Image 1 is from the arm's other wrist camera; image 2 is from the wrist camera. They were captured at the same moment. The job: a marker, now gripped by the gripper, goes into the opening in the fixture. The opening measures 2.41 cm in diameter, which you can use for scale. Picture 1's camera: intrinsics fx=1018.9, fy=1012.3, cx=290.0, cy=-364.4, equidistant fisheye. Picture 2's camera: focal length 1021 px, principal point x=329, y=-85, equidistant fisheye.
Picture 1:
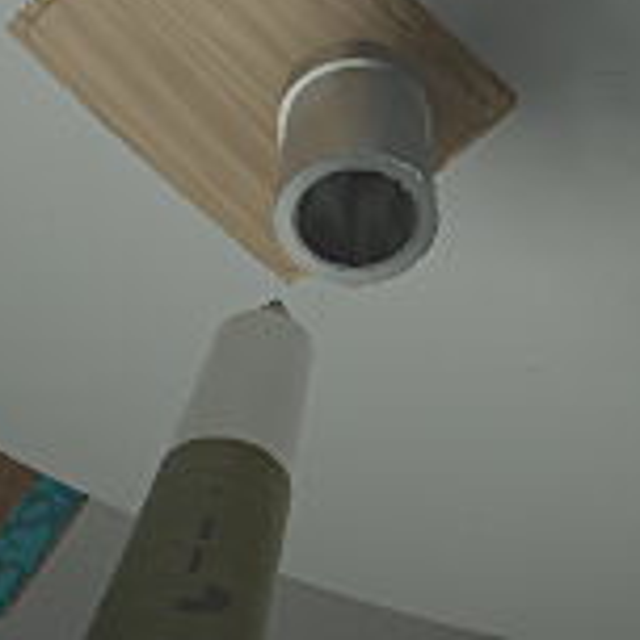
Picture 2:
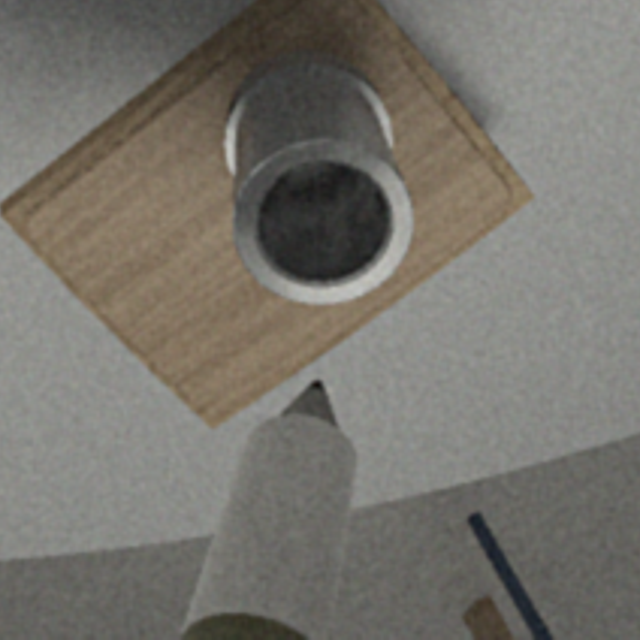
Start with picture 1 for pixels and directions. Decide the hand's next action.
Tilt the marker's rear end 3 degrees right and 11 degrees to the far side, pivoting on its leading end. Shift the marker 14 mm right. Then guide it straight in.
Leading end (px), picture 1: x=276, y=303
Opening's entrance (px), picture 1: x=356, y=222
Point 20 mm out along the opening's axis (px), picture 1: x=356, y=275
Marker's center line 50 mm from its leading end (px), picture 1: x=234, y=451
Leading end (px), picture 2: x=318, y=383
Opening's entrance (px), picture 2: x=323, y=225
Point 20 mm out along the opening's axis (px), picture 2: x=332, y=274
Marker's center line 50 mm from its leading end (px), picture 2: x=263, y=606
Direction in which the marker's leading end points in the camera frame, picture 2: [0.12, -0.14, 0.98]
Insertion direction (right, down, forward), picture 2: [-0.08, -0.11, 0.99]
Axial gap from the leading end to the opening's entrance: 32 mm
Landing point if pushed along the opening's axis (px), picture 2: x=306, y=291
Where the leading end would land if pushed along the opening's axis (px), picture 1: x=287, y=213
